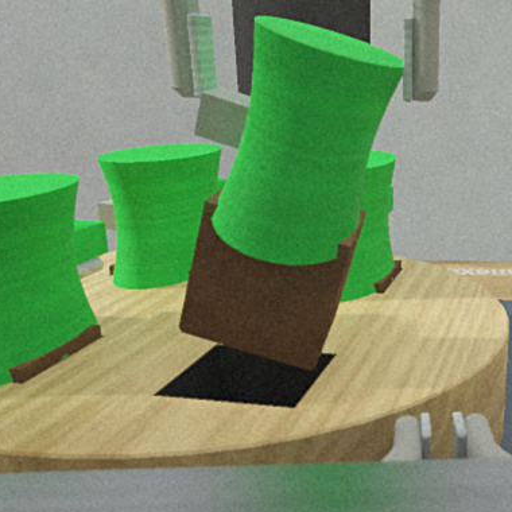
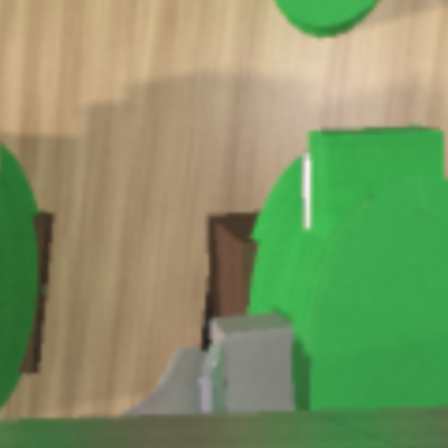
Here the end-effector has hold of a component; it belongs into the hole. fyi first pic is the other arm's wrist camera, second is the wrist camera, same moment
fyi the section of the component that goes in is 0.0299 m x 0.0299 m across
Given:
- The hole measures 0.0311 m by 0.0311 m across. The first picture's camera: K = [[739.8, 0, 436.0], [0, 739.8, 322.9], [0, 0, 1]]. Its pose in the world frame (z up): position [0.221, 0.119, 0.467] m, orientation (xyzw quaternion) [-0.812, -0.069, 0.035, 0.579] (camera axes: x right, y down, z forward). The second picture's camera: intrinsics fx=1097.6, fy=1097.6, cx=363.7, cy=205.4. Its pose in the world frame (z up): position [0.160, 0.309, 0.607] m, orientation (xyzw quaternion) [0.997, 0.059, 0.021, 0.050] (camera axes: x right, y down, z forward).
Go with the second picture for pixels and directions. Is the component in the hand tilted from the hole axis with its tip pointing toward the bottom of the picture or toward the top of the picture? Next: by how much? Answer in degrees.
up, 3 degrees

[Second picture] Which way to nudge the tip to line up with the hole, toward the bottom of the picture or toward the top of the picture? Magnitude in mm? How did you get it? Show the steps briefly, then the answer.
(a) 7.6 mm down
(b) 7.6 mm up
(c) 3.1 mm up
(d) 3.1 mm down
Tip at (289,289), hole at (285,320)
Gap along the axis ≈ 8.5 mm
Pushed straight in, it lands at (290,281)
Its miss has a component of 39.4 px toward the top of the picture
Scale that way ≈ 5.18 px/mm
Offset = 39.4 / 5.18 = 7.6 mm
Answer: a

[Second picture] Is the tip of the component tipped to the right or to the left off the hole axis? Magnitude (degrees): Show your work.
Tip at (289,289)
50 mm back along its center line: (382,365)
If it were straight, that would be at (277,353)
The difference has a component of 104.9 px to the right
At about 7.23 px/mm, that's 104.9 / 7.23 = 14.5 mm
Its tail end leans asin(14.5 / 50) = 17° that way, so its tip points to the left
Answer: left, 17 degrees

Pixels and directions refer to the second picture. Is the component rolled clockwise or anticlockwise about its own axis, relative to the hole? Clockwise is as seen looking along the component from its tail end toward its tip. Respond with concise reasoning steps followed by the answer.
Across its tip, its midline runs from (287,212) to (291,364)
Matched to the hole, that would run from (298,212) to (280,364)
So it's rolled about 8° anticlockwise
Answer: anticlockwise
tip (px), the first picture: (262,326)
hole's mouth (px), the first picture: (251,373)
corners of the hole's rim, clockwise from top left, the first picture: (152,395), (216,344), (337,353), (294,408)
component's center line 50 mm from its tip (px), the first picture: (316,115)
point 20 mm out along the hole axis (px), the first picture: (246,288)
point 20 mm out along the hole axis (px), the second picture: (281,344)
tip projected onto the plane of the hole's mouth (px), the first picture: (264,360)
